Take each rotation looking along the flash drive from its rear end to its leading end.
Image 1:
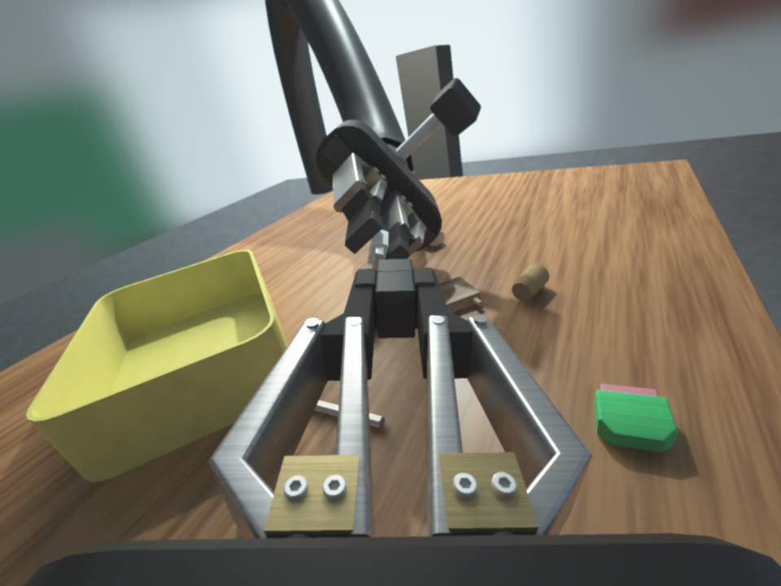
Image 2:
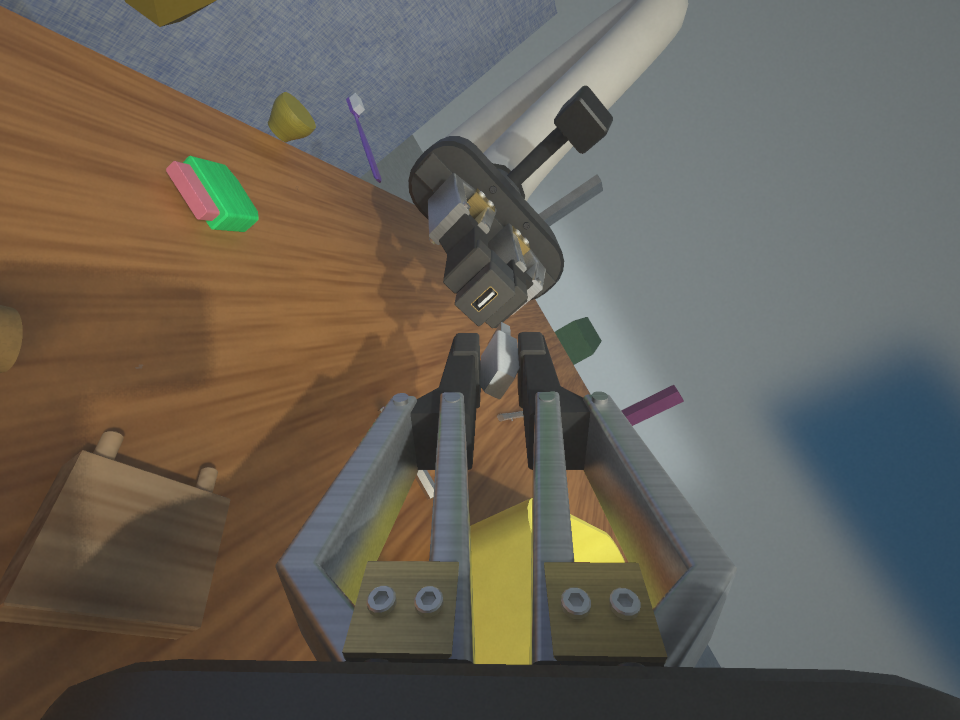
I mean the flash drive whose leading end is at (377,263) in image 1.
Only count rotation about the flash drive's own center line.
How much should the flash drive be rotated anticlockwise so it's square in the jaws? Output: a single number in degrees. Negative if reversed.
+30.4
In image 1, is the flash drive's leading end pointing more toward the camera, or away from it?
Toward
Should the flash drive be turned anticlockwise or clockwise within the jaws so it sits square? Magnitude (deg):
Anticlockwise, 30.4°
